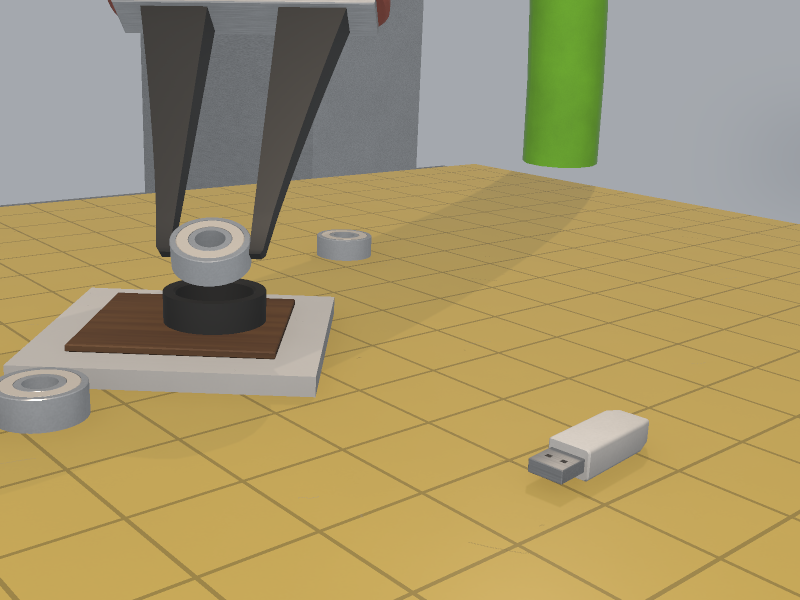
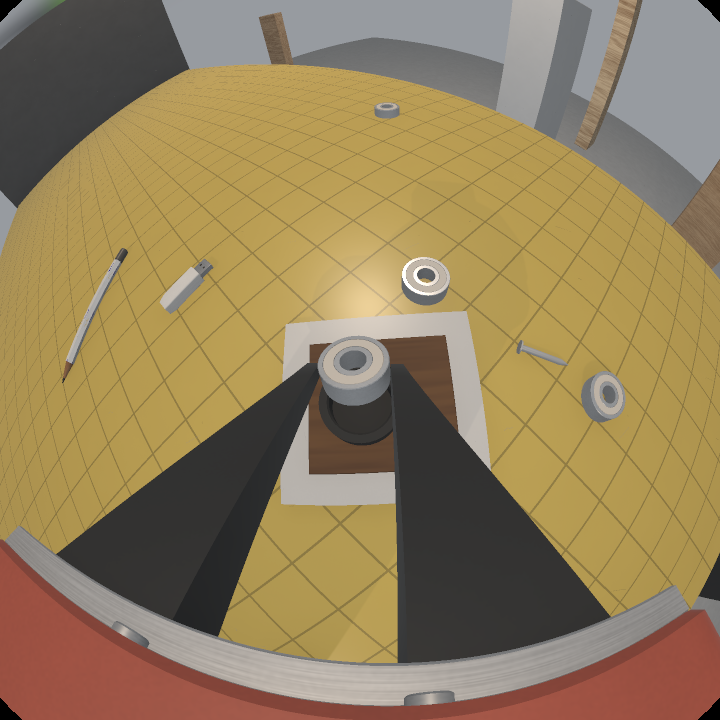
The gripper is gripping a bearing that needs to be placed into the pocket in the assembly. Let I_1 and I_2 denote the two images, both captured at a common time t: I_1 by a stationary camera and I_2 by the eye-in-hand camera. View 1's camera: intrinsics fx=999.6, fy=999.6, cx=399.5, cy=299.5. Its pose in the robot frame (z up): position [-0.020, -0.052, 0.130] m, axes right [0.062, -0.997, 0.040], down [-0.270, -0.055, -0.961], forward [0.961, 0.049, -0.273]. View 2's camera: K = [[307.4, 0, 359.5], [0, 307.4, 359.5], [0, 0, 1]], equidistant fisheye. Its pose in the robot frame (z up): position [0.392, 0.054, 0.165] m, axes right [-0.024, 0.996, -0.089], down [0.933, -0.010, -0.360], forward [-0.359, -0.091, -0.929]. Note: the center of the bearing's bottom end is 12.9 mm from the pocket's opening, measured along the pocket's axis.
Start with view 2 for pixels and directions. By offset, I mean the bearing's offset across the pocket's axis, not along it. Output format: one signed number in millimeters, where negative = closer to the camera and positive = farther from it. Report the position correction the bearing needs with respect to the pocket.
-7

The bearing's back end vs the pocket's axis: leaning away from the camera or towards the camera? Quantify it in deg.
21° away
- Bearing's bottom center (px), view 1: (211, 263)
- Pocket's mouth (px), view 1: (214, 289)
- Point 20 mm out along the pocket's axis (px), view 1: (214, 240)
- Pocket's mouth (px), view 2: (360, 400)
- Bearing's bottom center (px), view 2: (356, 377)
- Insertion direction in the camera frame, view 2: [0.09, 0.36, 0.93]
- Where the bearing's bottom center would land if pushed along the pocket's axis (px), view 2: (359, 385)
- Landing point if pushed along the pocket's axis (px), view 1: (212, 295)
